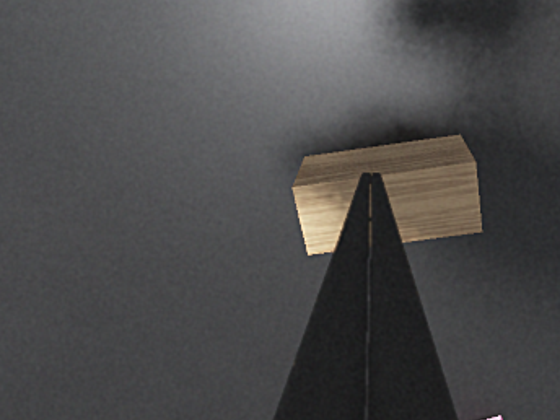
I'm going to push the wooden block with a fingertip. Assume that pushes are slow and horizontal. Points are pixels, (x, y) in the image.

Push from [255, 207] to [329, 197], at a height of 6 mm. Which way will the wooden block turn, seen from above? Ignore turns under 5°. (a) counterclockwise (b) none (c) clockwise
b
